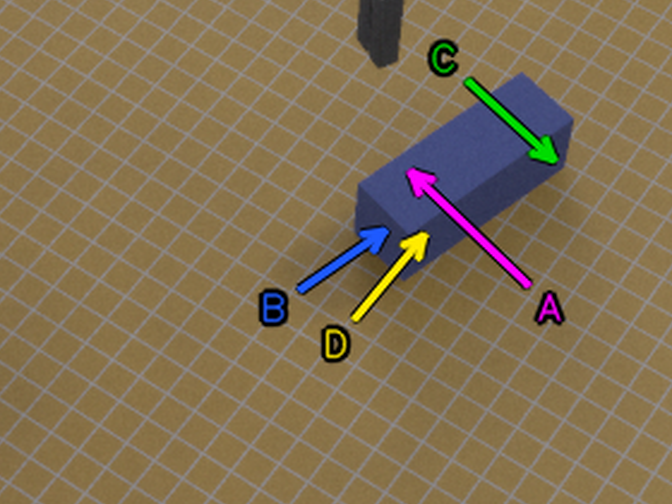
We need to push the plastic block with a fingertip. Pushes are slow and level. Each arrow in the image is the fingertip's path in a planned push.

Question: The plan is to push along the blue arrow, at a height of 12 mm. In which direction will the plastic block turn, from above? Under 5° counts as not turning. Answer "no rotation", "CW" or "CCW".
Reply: no rotation

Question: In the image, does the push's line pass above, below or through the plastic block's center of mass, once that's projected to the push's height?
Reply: Through it

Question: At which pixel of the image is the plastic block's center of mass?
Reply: (463, 175)

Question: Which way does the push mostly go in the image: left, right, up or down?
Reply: right

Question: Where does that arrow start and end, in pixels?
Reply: From (301, 289) to (384, 231)
